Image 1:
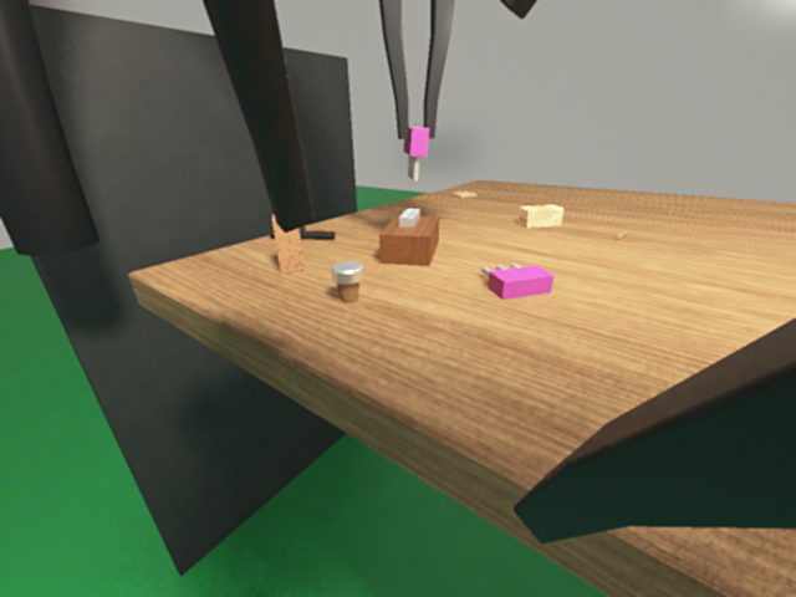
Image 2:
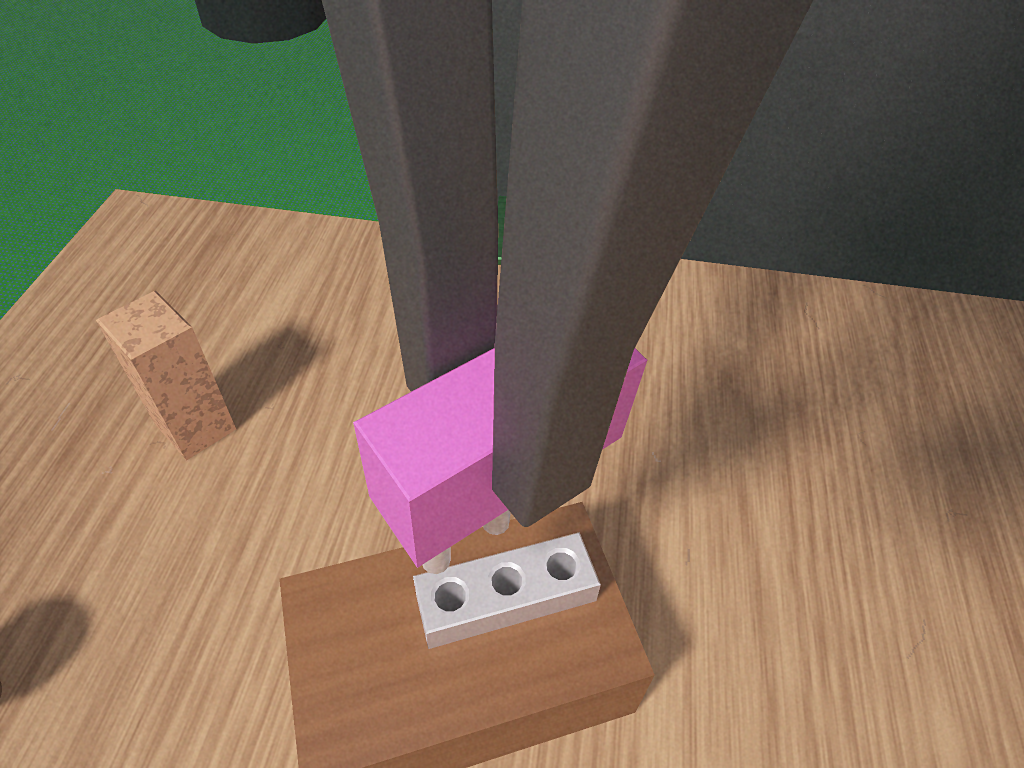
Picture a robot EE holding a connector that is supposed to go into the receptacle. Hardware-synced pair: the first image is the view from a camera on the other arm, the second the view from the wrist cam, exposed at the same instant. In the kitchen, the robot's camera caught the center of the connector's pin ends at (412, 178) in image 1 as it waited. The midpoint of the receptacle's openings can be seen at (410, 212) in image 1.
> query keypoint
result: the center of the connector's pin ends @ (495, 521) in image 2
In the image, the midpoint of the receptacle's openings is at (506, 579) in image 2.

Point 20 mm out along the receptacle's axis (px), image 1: (409, 189)
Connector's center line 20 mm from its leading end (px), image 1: (414, 153)
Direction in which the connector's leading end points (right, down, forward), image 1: [-0.06, 0.90, 0.43]
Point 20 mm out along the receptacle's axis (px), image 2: (509, 531)
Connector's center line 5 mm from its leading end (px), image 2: (496, 508)
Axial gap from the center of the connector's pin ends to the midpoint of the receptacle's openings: 30 mm
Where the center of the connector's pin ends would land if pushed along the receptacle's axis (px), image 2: (493, 597)
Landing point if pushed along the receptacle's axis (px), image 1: (412, 213)

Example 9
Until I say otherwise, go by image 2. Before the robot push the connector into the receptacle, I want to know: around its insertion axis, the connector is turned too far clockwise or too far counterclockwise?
Too far counterclockwise

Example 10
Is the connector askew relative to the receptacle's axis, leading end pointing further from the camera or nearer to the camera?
Further

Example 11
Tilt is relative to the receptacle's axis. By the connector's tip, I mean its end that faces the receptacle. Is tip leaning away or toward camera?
away

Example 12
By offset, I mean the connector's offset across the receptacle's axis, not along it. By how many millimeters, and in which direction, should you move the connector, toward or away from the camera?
4 mm away from the camera

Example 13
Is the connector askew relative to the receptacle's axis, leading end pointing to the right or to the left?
Left
